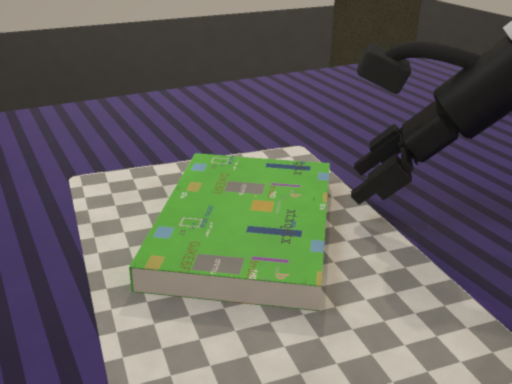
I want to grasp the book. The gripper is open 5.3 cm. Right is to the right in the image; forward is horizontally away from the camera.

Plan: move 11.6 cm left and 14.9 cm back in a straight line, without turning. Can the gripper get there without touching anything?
No
